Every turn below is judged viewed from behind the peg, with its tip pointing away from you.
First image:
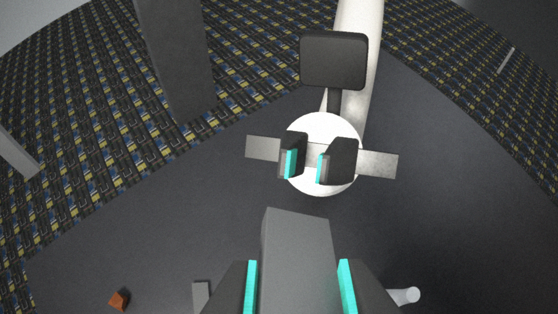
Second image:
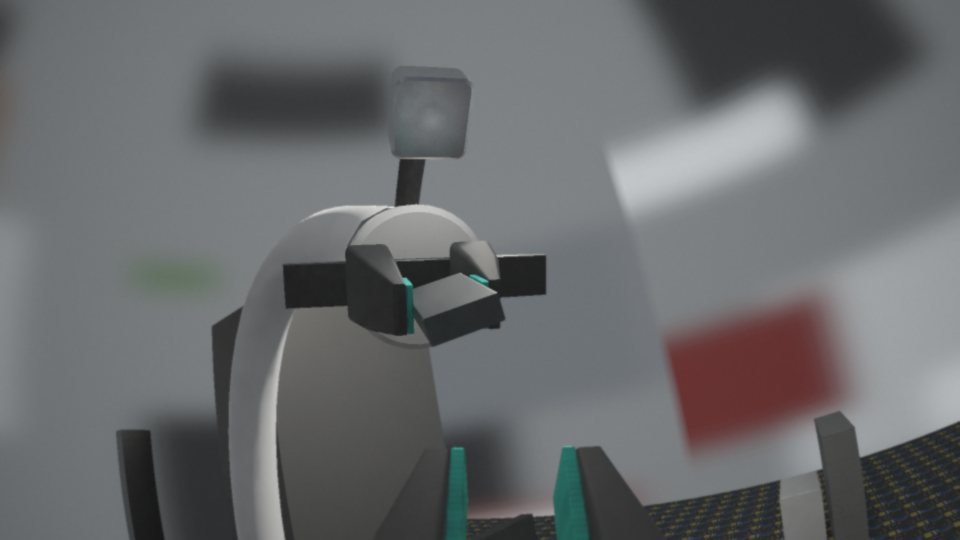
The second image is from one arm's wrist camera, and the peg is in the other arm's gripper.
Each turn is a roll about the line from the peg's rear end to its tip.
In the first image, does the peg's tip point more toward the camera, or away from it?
away
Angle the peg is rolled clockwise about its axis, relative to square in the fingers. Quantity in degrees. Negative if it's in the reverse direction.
+16
